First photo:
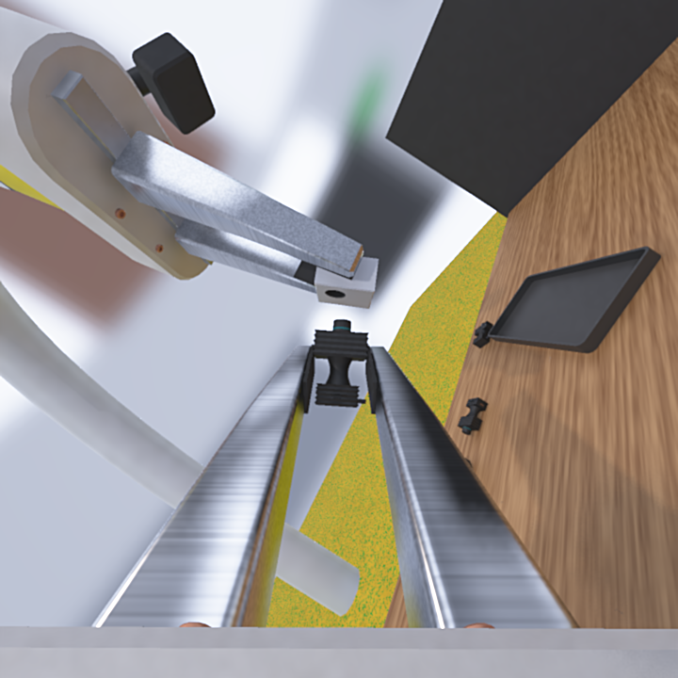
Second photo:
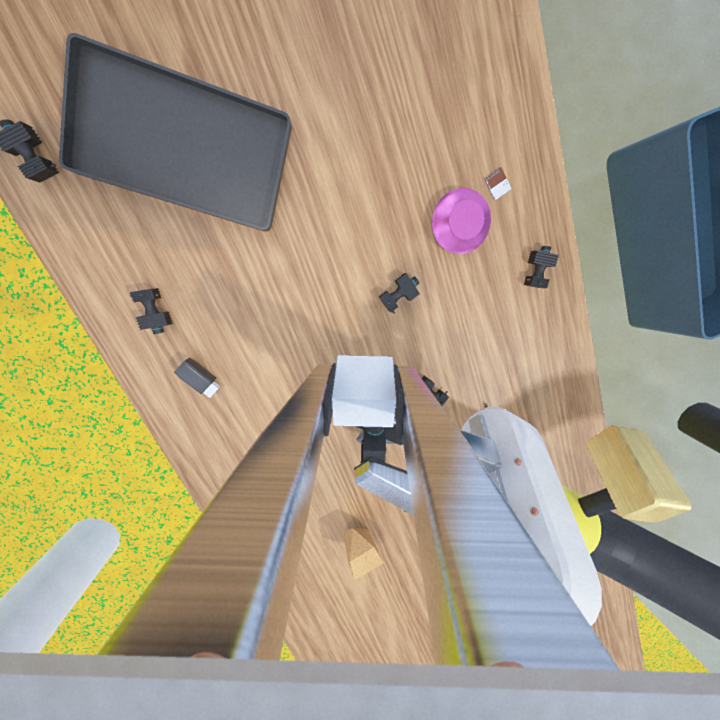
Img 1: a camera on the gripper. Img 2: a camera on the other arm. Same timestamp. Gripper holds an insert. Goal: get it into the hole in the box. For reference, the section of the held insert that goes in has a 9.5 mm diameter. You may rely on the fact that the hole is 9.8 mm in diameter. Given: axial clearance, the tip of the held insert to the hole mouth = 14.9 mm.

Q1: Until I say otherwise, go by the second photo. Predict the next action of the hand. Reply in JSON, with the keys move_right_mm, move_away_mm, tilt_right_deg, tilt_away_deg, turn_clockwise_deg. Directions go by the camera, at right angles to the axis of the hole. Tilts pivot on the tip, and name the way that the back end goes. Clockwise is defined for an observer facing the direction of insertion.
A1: {"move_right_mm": -2.4, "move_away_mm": -5.9, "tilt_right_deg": 0, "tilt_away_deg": -4, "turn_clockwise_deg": 0}
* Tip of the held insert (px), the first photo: (342, 321)
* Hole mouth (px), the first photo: (335, 294)
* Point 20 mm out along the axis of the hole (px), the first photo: (329, 330)
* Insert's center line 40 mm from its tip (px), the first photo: (336, 402)
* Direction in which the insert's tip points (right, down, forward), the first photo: [0.07, -0.97, 0.21]
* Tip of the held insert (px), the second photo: (375, 421)
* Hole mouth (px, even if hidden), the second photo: (370, 410)
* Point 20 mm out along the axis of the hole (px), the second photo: (369, 436)
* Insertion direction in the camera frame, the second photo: [0.02, -0.78, -0.62]
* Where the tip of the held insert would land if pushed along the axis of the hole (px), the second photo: (376, 401)
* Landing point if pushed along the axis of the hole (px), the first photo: (346, 293)
